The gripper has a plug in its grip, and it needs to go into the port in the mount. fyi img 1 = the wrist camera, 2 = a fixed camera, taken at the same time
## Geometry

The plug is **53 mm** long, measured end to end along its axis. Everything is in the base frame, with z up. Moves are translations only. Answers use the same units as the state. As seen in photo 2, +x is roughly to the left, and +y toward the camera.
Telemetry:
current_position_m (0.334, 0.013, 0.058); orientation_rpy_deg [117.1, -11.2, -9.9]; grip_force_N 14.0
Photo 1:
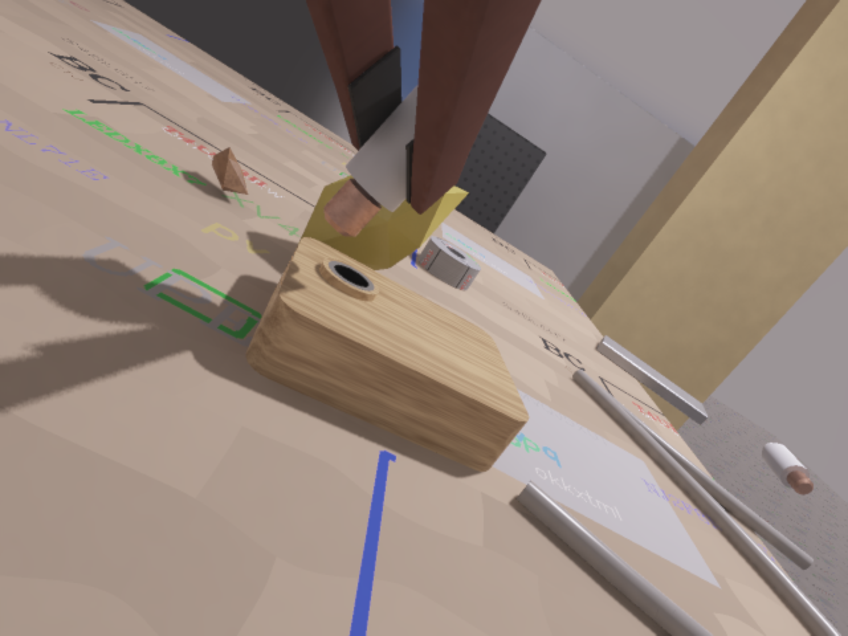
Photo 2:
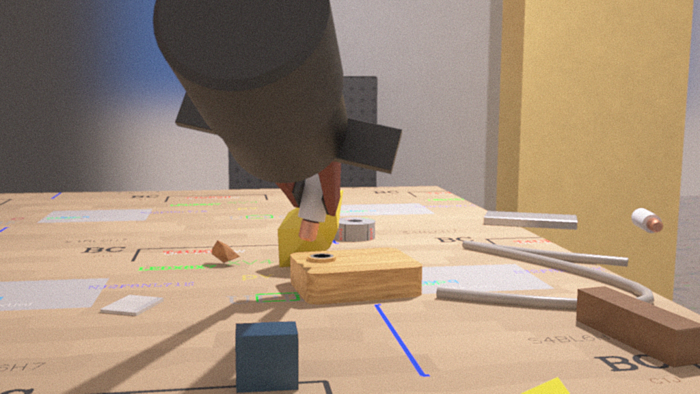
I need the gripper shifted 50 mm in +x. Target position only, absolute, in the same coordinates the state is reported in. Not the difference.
(0.384, 0.013, 0.058)
